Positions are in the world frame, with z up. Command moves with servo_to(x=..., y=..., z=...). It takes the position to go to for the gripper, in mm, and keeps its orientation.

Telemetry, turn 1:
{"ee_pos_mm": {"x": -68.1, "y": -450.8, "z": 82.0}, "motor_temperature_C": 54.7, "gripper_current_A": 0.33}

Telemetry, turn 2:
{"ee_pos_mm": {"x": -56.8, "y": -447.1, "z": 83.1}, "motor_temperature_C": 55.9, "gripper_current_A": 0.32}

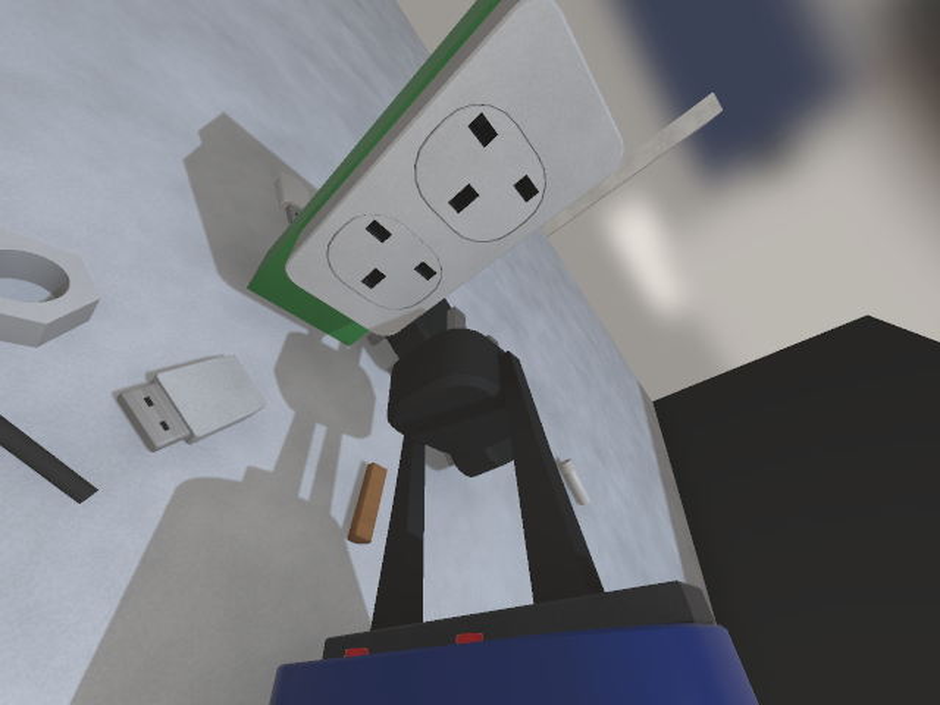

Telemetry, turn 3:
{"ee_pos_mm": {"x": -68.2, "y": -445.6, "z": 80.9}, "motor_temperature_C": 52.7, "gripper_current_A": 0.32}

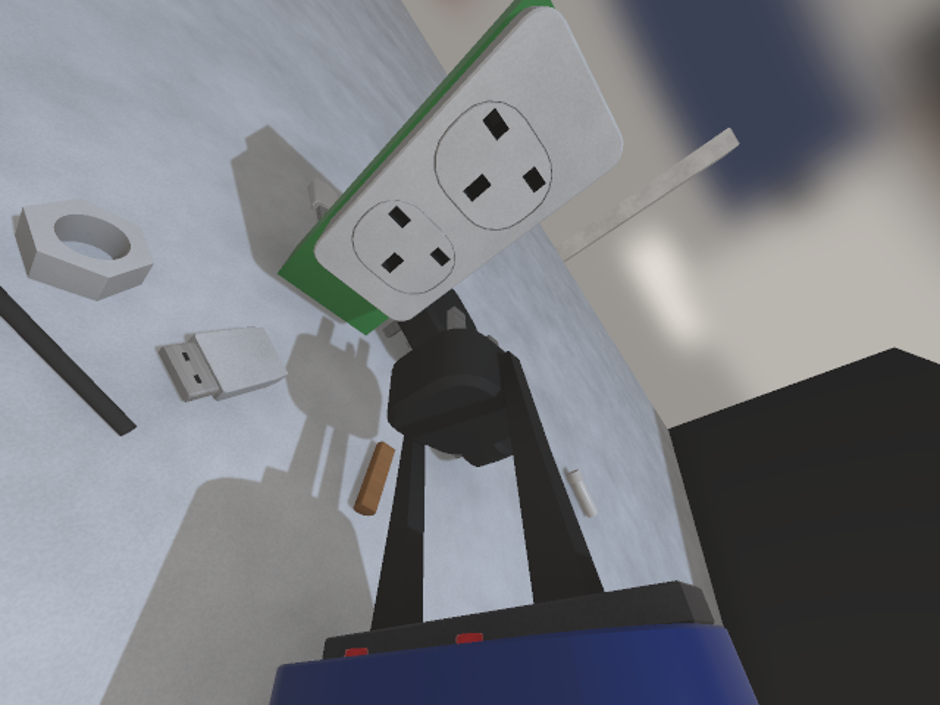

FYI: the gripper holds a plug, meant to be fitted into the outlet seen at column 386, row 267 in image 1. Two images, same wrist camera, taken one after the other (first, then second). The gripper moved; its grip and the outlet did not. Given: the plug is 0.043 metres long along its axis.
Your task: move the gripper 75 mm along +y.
servo_to(x=-68.2, y=-370.6, z=80.9)
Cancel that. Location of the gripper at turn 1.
{"x": -68.1, "y": -450.8, "z": 82.0}
